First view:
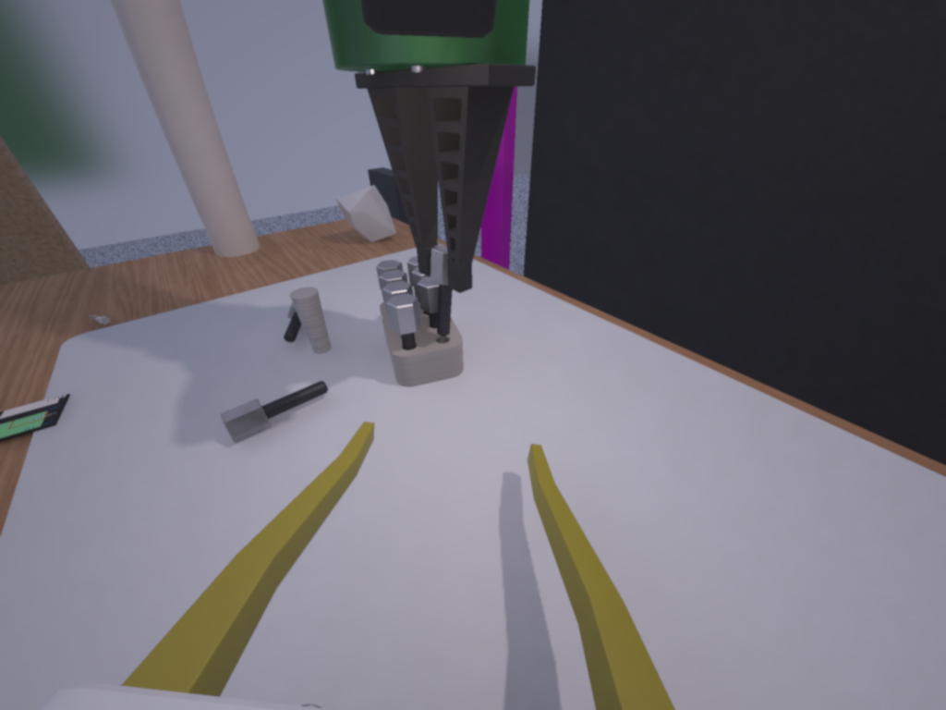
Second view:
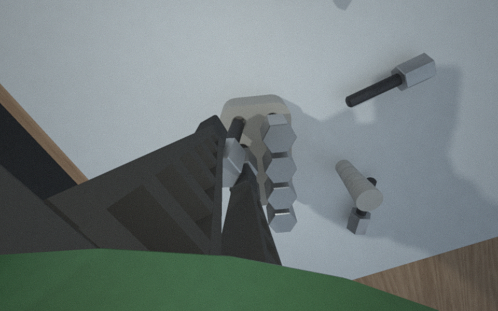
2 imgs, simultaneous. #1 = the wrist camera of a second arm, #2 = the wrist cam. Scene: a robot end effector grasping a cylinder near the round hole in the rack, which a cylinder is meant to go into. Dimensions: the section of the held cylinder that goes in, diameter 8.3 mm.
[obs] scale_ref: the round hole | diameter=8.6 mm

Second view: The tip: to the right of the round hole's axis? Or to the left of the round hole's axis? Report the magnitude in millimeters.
Left, 0.6 mm
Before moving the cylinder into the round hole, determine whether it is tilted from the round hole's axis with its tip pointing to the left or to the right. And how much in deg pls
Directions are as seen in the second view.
Right, 6.8°
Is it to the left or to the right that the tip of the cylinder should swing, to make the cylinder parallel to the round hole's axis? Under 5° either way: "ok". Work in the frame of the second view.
Left
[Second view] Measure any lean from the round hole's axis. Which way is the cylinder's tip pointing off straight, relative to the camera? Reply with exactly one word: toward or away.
toward
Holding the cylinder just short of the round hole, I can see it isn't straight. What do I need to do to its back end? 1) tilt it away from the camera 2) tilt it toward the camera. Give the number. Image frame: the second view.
2
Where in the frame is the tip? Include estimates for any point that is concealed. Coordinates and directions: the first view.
(443, 334)
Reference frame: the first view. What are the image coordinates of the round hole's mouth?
(442, 339)
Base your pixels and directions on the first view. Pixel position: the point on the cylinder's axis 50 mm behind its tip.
(447, 255)
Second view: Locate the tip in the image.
(237, 124)
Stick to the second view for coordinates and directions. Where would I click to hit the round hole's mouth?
(238, 123)
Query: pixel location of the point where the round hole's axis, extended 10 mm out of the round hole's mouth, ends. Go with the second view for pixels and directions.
(238, 128)
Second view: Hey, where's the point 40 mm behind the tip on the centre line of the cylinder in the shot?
(226, 157)
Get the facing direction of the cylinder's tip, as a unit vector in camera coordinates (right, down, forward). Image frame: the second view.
[0.10, -0.50, 0.86]
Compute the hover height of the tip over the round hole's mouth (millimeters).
4.0 mm
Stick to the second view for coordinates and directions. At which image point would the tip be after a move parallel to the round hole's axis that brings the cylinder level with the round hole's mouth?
(238, 122)
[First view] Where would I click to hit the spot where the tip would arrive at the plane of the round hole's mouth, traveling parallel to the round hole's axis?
(443, 339)
